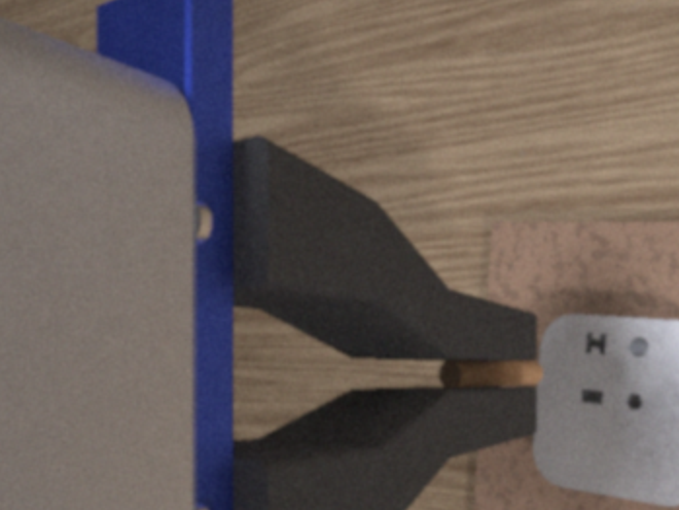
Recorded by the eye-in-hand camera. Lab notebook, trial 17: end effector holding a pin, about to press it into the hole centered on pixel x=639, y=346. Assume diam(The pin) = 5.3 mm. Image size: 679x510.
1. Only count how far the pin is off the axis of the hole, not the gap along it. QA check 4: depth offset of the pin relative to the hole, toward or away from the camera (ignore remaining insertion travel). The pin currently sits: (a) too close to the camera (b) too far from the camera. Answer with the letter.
b
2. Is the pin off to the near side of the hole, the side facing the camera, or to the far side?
far
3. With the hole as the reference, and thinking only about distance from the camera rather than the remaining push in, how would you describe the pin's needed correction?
Closer to the camera
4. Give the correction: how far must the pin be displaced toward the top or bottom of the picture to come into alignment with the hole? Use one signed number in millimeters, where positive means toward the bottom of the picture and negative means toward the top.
-7 mm
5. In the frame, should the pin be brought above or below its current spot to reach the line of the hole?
Above
